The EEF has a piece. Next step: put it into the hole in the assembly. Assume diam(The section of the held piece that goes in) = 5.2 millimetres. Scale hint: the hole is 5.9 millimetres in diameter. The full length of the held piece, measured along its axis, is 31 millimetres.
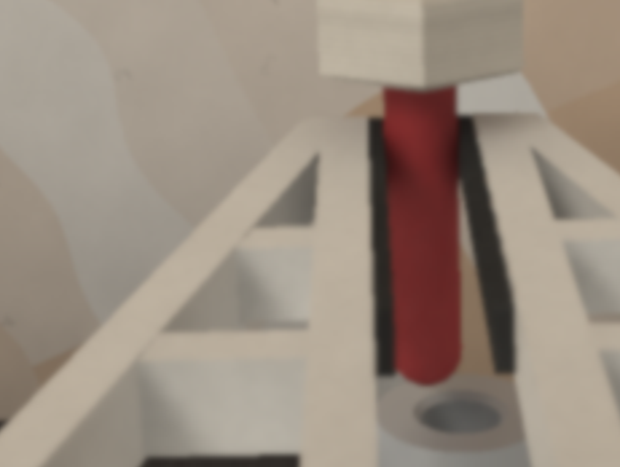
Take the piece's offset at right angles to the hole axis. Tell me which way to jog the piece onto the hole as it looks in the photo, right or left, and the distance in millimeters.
Right, 2 millimeters
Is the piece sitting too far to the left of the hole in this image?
Yes
